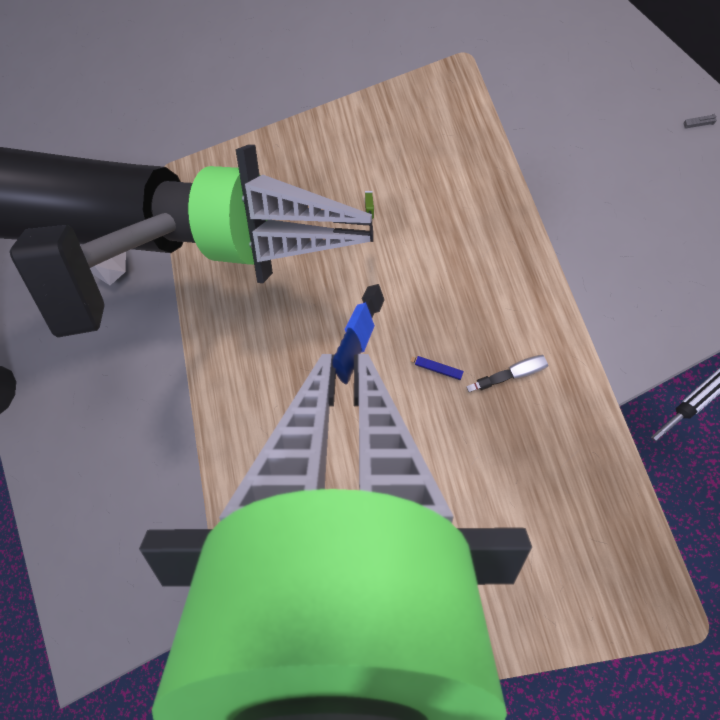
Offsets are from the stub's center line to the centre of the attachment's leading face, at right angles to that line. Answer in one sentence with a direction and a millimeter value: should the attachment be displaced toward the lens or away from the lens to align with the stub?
It should be displaced 8 mm toward the lens.
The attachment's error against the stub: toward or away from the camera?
Away
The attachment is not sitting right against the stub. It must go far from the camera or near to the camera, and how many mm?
Near to the camera, by 8 mm.
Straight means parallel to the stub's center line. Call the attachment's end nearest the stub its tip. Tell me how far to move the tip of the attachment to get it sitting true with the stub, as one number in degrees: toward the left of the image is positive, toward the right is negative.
14.1°
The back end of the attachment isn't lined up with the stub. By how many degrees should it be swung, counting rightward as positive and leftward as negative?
+14.1°
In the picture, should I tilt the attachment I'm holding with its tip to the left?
Yes
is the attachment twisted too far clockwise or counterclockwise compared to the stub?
counterclockwise
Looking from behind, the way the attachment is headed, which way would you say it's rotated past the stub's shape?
Counterclockwise.
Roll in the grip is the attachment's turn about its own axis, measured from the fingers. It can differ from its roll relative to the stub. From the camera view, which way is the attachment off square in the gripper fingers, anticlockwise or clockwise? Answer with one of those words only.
anticlockwise
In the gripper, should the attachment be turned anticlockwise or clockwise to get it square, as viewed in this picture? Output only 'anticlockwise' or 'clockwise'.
clockwise
